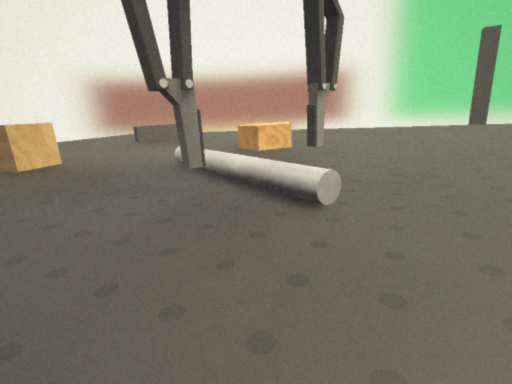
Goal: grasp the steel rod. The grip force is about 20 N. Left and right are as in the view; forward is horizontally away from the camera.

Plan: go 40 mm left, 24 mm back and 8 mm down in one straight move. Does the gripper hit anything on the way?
No.
